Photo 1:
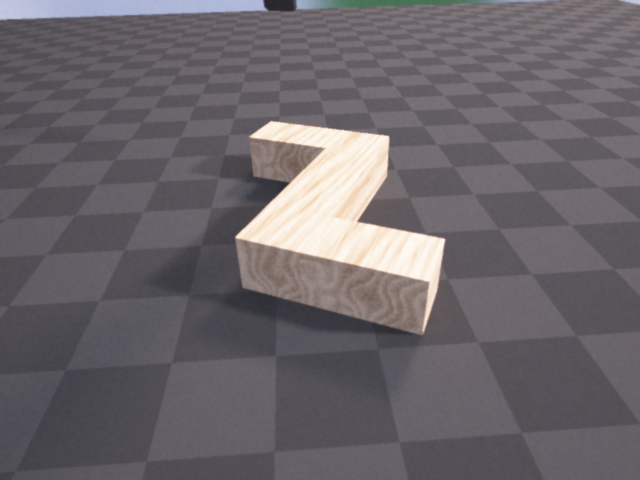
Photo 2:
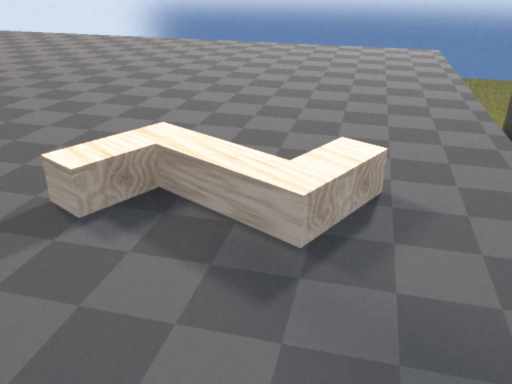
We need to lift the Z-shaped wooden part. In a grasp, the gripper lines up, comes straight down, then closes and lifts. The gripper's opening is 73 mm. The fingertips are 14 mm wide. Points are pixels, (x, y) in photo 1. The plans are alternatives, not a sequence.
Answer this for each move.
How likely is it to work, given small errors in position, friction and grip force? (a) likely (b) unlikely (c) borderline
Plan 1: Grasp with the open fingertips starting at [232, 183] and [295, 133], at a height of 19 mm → c
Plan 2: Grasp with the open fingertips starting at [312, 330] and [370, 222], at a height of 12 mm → a
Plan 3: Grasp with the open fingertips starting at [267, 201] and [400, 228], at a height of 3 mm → a
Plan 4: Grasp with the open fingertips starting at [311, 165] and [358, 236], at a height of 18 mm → b
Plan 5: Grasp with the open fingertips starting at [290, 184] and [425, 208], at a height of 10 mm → a
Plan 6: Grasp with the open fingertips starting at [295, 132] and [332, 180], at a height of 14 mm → b
